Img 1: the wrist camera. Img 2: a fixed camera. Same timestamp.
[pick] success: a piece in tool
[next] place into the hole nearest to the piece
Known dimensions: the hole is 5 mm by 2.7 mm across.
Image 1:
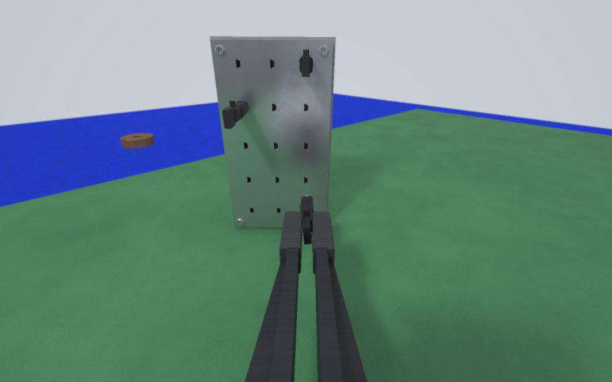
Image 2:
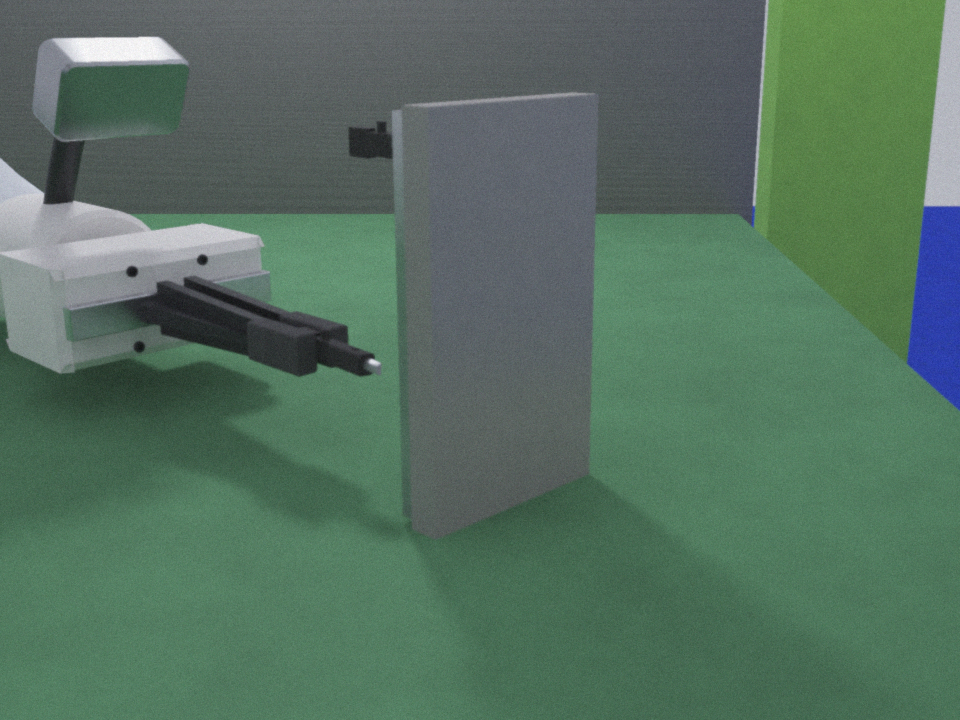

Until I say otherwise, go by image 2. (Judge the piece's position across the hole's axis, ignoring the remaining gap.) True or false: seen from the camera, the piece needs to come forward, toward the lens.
False

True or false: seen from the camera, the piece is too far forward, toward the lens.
True

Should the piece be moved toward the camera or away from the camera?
away from the camera

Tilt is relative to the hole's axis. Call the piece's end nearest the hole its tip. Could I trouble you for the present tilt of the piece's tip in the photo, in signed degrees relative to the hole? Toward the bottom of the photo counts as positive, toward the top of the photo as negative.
+2°
